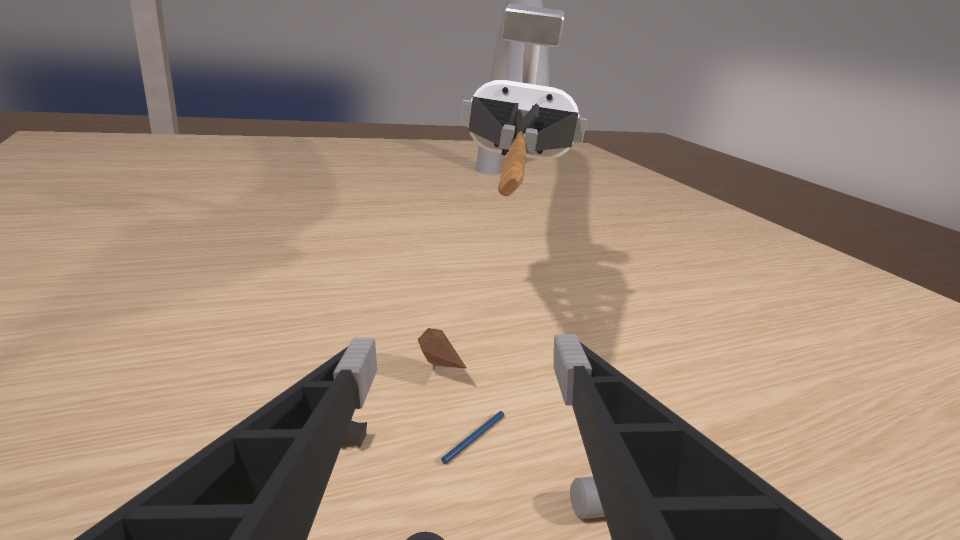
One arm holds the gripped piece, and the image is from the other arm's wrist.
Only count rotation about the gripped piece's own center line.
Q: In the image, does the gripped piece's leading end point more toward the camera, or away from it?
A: toward

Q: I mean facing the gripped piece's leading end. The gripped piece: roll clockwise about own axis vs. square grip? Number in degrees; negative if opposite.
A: 31.8

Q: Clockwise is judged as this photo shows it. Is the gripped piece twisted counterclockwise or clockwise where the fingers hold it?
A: clockwise
